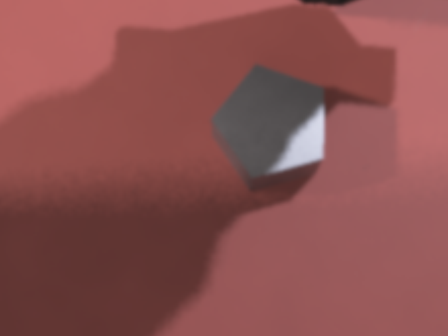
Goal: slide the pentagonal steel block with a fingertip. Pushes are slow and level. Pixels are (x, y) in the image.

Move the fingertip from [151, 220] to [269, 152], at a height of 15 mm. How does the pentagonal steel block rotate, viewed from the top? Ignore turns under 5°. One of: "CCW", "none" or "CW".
CCW
